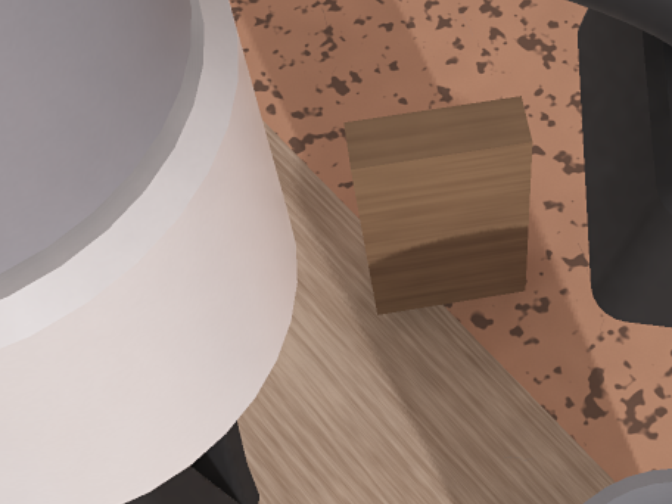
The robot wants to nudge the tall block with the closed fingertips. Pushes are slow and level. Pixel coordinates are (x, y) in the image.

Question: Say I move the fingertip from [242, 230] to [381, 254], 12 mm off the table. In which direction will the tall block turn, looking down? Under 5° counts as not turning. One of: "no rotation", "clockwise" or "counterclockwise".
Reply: no rotation
